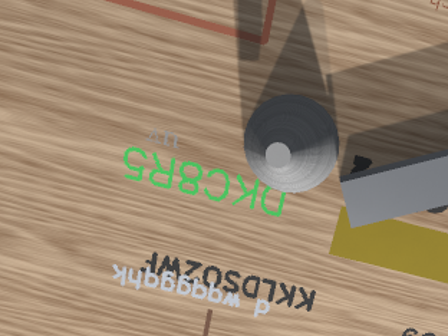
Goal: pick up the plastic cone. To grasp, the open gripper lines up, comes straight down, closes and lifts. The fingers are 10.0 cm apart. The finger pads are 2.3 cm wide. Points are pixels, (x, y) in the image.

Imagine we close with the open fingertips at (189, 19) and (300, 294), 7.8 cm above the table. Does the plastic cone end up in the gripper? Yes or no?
No
